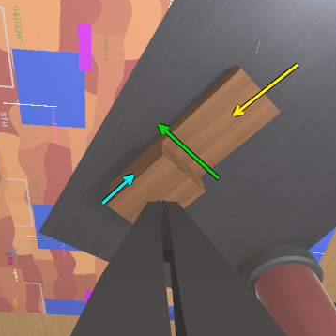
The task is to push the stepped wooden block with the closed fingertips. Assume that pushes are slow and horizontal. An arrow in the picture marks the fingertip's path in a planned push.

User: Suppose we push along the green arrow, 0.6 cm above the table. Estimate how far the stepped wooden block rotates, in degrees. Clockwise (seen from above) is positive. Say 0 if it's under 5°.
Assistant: -51
